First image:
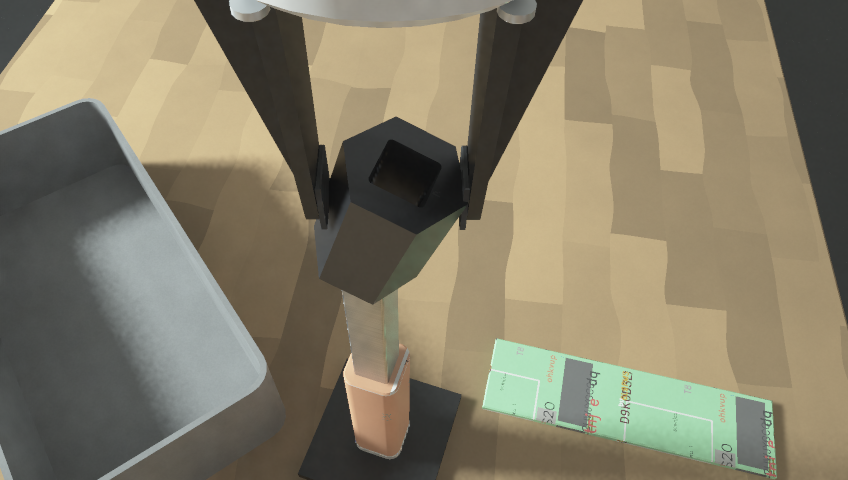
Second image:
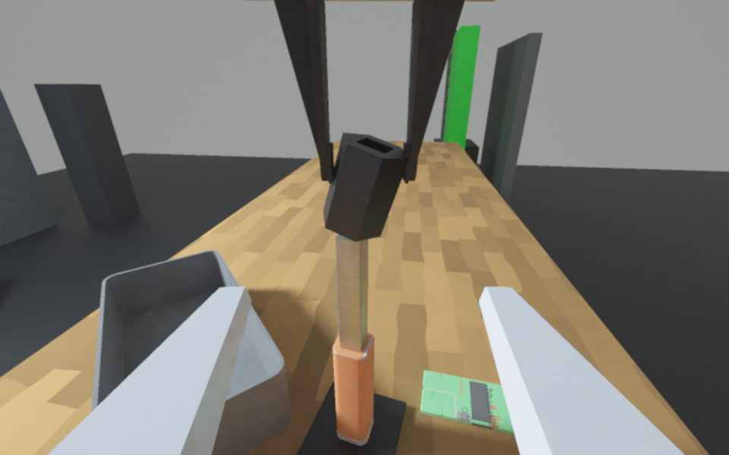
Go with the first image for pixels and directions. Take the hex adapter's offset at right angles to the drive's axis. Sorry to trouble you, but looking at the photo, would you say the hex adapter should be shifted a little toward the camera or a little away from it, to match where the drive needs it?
away
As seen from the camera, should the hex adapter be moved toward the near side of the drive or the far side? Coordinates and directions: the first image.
far
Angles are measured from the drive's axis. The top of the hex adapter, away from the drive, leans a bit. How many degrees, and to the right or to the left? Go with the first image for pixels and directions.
15° to the right
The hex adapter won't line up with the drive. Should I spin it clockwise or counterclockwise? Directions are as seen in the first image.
Spin it 2° counterclockwise.
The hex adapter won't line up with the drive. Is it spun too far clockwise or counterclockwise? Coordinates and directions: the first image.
It's spun 2° too far clockwise.
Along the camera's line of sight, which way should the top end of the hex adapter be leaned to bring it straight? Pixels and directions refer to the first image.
Away from the camera
